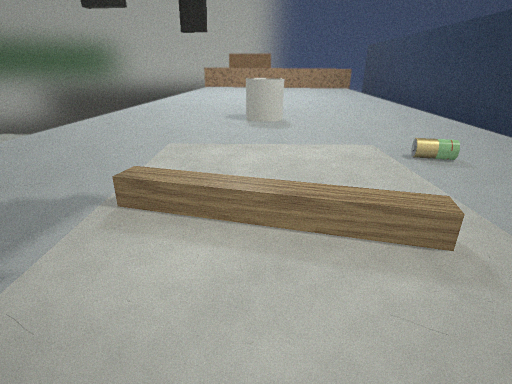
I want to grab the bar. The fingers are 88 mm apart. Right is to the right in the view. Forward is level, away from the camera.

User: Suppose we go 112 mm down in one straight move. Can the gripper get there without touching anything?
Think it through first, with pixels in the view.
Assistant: Path of the gripper's tip: (160, 23) to (179, 211)
Height above the table: 132 mm to 20 mm
After 106 mm, a finger hits the bar at (212, 180).
Answer: No.
